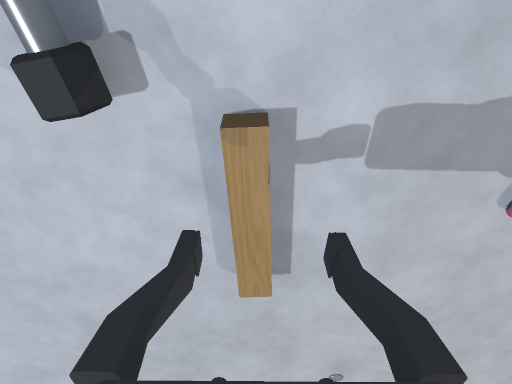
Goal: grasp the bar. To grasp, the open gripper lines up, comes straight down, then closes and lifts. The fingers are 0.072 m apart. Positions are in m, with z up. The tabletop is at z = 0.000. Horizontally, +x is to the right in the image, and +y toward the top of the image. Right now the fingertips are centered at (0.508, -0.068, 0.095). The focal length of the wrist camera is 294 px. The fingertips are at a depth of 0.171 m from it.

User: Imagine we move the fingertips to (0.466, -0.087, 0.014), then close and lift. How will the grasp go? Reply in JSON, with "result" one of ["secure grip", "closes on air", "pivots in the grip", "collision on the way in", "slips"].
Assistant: {"result": "collision on the way in"}

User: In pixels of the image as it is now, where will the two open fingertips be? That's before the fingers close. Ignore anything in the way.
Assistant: (168, 192) and (254, 194)

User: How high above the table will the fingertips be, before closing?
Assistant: 0.014 m

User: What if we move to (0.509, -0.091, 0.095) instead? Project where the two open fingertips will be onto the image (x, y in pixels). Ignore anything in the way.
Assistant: (206, 271) and (321, 272)

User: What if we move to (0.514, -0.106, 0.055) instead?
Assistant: (222, 243) and (316, 245)

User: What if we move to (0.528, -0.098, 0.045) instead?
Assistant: (240, 226) and (332, 228)

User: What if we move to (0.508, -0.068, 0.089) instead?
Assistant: (202, 237) and (323, 238)
